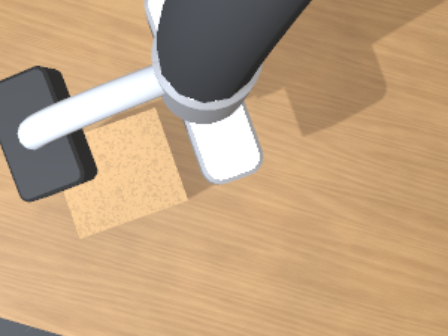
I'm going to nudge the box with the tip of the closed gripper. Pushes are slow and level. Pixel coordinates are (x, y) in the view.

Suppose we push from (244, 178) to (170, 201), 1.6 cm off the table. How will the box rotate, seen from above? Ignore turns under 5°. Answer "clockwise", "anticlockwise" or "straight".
clockwise
